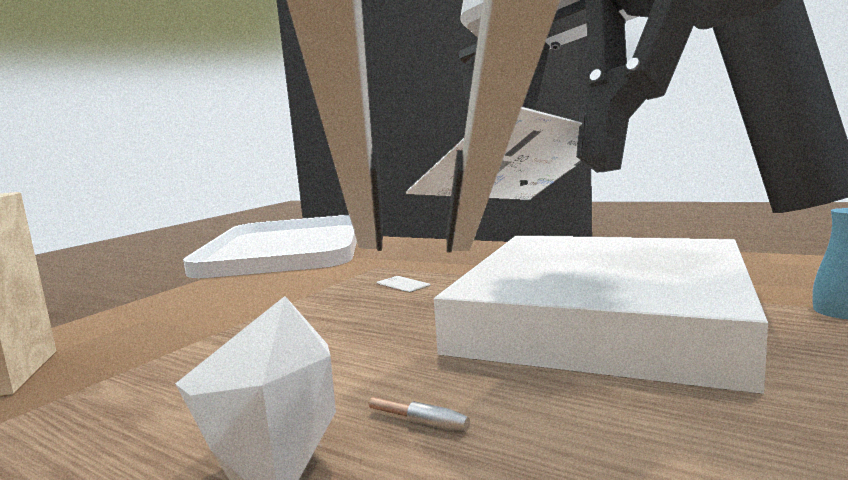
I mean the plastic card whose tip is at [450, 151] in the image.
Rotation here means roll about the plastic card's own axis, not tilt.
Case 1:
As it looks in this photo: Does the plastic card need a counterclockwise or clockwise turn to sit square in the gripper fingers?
clockwise
